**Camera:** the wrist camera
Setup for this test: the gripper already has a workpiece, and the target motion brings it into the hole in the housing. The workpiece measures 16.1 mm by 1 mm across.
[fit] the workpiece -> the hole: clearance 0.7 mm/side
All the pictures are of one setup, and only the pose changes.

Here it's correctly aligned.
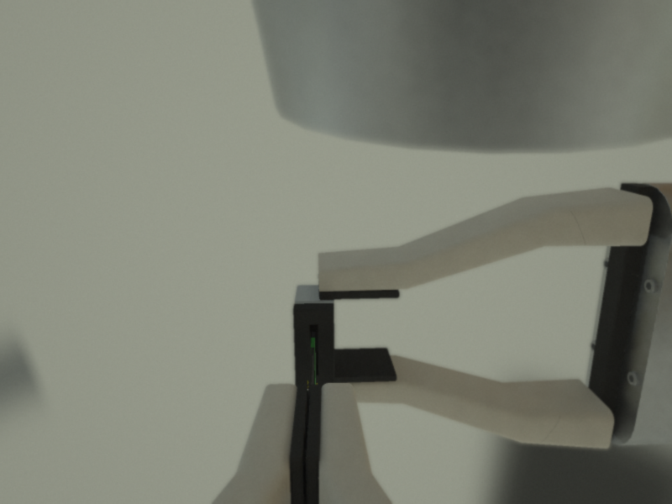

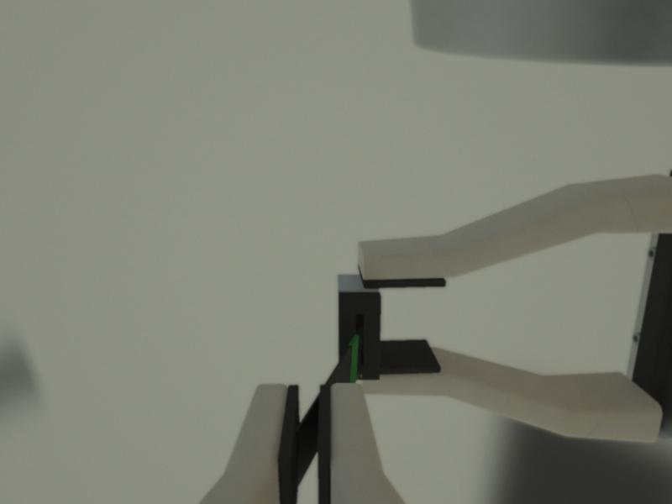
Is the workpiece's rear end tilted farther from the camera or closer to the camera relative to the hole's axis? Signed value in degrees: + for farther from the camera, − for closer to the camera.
2

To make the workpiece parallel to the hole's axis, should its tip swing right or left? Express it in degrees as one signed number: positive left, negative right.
21
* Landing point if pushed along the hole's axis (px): (359, 347)

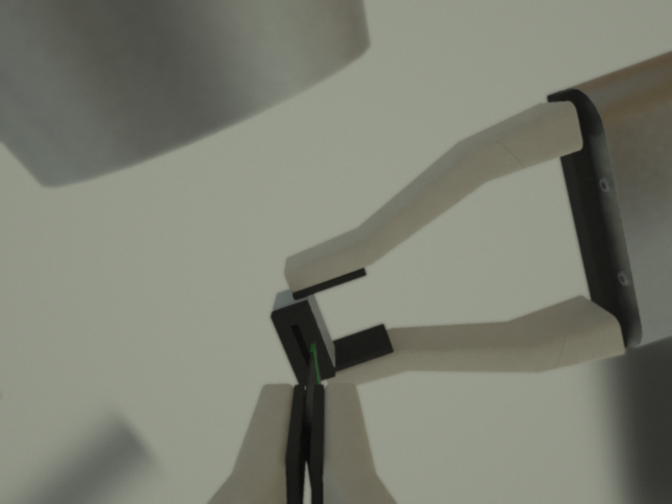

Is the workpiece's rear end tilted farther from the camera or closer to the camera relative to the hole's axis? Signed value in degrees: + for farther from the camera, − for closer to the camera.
-4

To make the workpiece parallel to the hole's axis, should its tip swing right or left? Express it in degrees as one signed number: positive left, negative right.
2
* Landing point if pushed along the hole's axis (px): (317, 346)

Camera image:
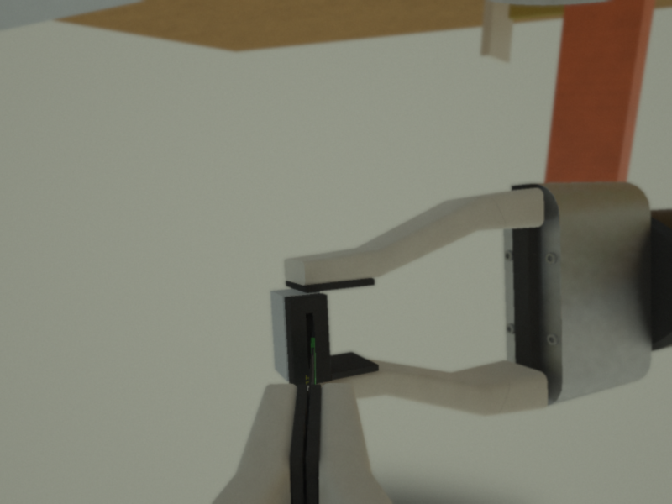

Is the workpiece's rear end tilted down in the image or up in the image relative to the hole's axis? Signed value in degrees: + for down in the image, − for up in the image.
14

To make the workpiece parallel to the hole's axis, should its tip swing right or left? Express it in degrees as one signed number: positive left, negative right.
21
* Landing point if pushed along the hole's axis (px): (311, 354)
